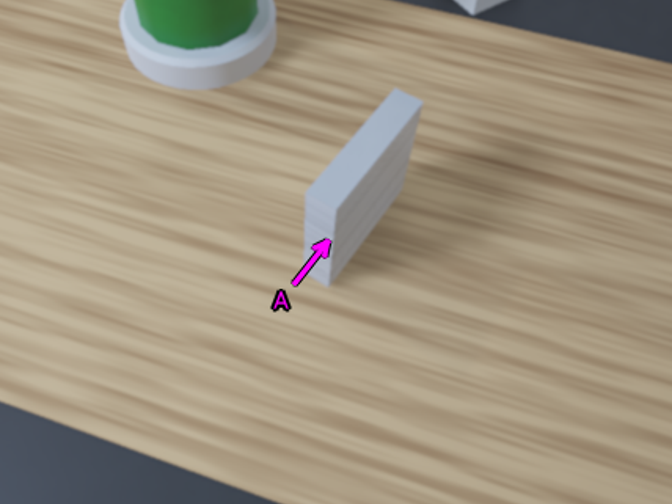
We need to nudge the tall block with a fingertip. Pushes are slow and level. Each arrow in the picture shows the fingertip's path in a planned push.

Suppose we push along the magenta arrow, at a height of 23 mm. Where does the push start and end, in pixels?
From (294, 283) to (327, 242)

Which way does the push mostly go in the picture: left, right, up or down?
up

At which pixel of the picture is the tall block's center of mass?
(360, 190)

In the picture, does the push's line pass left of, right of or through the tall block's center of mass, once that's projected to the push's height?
Through it

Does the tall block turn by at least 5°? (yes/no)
no
